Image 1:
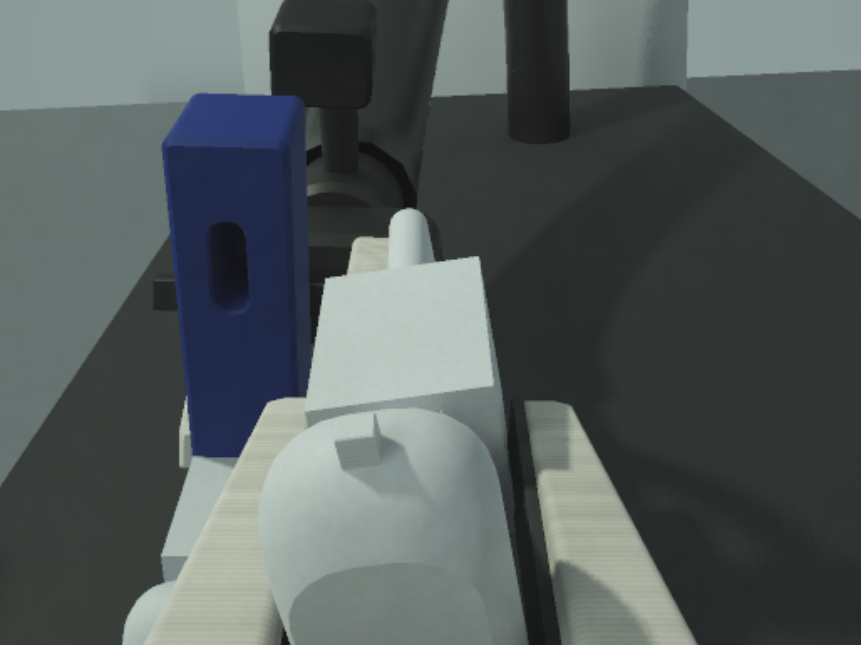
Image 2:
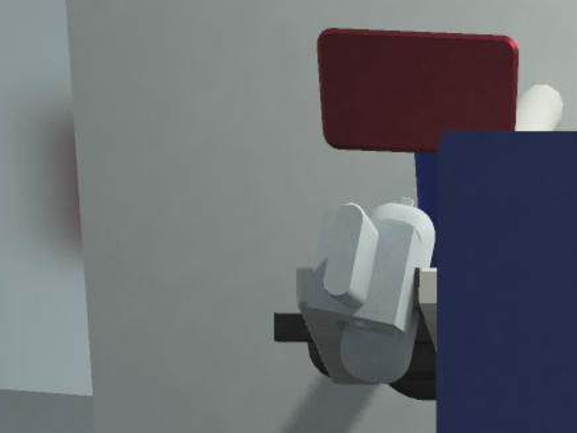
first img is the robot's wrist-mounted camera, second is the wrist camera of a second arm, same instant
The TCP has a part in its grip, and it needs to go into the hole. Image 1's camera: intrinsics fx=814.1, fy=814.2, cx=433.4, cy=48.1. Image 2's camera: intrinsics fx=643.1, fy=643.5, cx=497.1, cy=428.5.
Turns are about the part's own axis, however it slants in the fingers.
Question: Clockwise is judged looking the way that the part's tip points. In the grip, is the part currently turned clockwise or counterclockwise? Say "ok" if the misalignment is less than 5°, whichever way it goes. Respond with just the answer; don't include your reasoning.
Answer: counterclockwise
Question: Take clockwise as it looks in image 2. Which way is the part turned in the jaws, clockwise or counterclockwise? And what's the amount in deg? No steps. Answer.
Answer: clockwise, 11°
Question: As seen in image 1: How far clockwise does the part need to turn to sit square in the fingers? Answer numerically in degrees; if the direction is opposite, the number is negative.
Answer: 11
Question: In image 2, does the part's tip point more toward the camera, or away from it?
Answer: toward
